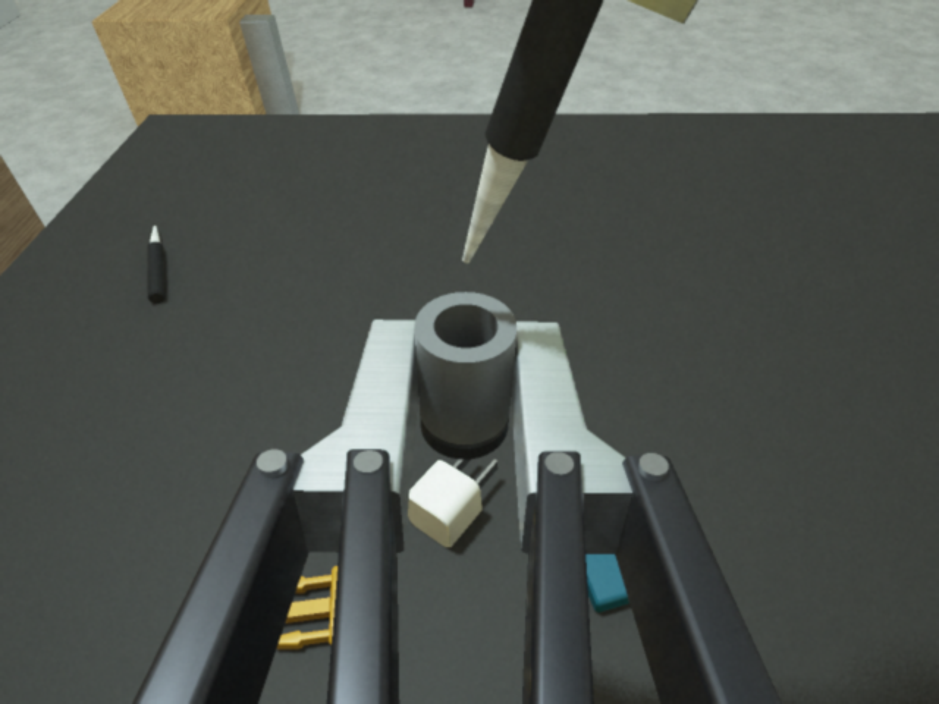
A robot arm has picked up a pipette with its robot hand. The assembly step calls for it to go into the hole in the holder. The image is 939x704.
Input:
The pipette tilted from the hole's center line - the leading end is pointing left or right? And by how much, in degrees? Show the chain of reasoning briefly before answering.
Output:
Leading end at [466, 260]
30 mm back along its center line: [522, 116]
If it were straight, that would be at [467, 108]
The difference has a component of 54.6 px right
At about 6.31 px/mm, that's 54.6 / 6.31 = 8.7 mm
Its rear end leans asin(8.7 / 30) = 17° that way, so its leading end points left
Final answer: Left, 17 degrees
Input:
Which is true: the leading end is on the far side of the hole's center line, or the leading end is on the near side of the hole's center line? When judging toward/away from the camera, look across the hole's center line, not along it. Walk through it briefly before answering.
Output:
Leading end at [466, 260], hole at [465, 325]
Gap along the axis ≈ 12.0 mm
Pushed straight in, it lands at [465, 307]
Its miss has a component of 17.5 px to the far side
Scale that way ≈ 3.38 px/mm
Offset = 17.5 / 3.38 = 5.2 mm
Final answer: Far side
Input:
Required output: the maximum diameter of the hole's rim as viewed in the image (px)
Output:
64 px
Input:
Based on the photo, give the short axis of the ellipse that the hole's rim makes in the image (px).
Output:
44 px
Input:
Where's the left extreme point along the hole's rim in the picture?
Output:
[433, 325]
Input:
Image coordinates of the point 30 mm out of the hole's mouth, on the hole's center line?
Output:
[467, 192]
